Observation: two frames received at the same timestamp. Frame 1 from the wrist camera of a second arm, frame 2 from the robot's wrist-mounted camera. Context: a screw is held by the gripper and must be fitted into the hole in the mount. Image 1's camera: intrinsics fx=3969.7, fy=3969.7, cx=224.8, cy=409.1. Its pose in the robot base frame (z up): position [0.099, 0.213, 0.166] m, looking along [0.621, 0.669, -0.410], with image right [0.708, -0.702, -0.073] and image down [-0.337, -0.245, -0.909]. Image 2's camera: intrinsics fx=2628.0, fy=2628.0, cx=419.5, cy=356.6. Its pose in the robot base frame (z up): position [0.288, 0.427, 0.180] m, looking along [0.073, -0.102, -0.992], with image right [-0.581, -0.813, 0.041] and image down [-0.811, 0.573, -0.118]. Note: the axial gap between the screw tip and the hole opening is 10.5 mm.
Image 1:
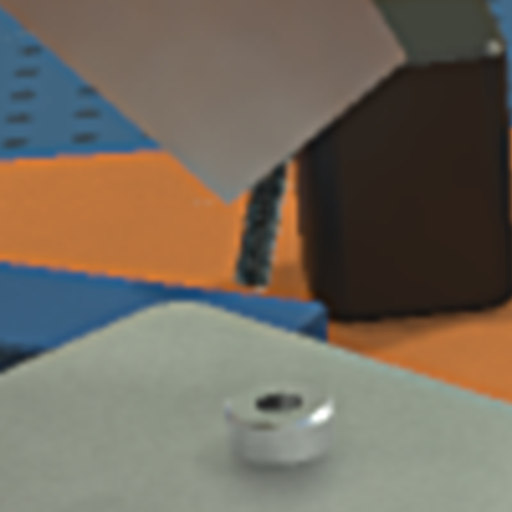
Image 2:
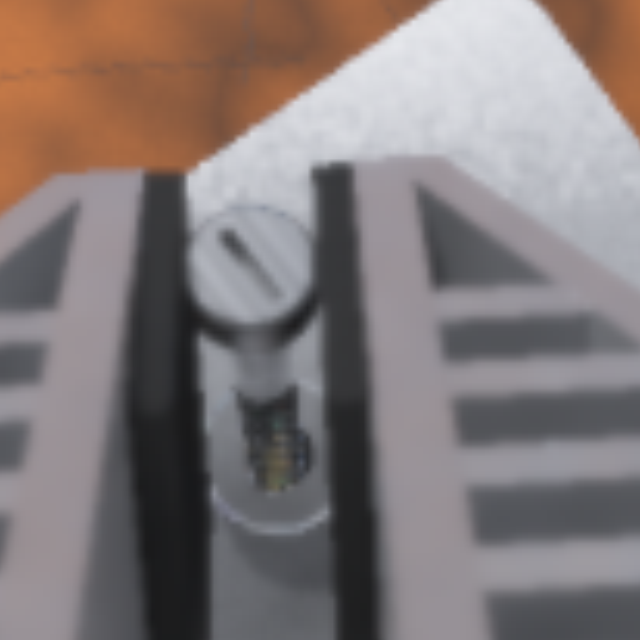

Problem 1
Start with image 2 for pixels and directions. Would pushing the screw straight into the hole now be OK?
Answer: Not yet. Tilt the screw's top 14 degrees toward the bottom of the picture, pivoting on its lower end. Move the screw 1.5 mm toward the top of the picture. Then slide it straight in.
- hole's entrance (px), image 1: [278, 402]
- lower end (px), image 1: [250, 283]
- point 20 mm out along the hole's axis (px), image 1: [261, 168]
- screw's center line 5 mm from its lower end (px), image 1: [261, 223]
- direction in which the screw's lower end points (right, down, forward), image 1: [-0.17, 0.92, 0.35]
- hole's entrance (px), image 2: [278, 453]
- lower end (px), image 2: [274, 466]
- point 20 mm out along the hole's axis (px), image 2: [272, 418]
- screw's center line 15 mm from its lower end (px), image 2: [261, 360]
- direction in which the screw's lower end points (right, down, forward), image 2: [-0.01, 0.36, 0.93]
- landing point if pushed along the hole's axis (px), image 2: [277, 481]
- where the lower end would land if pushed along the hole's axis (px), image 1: [260, 405]
